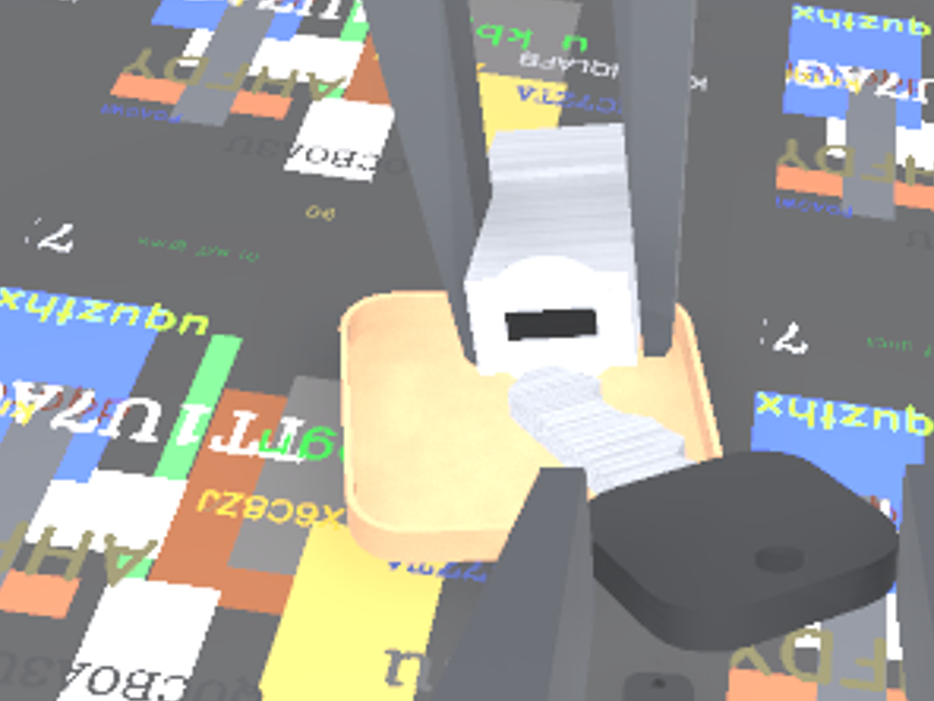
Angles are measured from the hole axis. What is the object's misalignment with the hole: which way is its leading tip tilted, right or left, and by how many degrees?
Left, 29.3 degrees
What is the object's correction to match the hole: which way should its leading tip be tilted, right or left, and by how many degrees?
Right, 29.3 degrees
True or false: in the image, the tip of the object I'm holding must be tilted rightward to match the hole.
True
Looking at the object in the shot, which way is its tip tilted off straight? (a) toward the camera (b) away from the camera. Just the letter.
b
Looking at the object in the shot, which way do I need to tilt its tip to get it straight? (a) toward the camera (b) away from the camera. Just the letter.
a
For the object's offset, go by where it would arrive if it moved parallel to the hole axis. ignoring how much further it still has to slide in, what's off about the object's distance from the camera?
it's too close
